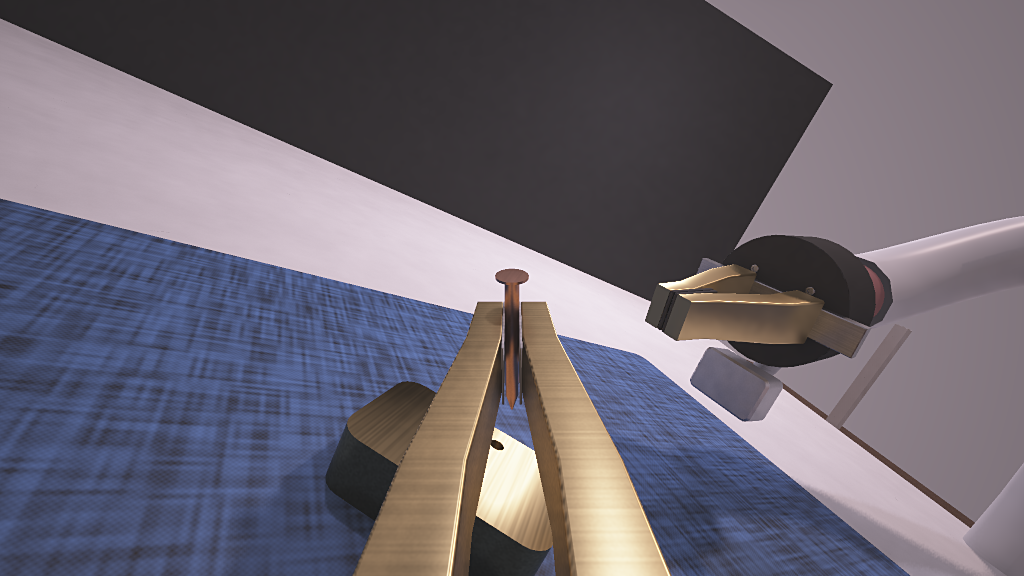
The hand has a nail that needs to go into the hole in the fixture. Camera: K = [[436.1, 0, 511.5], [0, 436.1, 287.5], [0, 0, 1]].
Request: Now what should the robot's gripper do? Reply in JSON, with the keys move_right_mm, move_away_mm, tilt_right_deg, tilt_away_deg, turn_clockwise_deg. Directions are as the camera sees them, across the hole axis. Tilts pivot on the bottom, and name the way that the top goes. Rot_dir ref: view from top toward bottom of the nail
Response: {"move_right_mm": 1.4, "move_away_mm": -4.8, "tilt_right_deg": 21, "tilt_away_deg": 18, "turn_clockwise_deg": 0}
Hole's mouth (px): (497, 445)
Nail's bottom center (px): (511, 408)
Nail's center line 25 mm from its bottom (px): (511, 360)
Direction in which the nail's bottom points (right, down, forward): [0.00, 0.90, 0.44]
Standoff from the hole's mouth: 15 mm
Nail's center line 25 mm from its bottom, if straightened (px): (537, 359)
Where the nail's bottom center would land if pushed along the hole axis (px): (497, 437)
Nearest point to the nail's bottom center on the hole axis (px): (512, 415)
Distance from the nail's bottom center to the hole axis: 5 mm
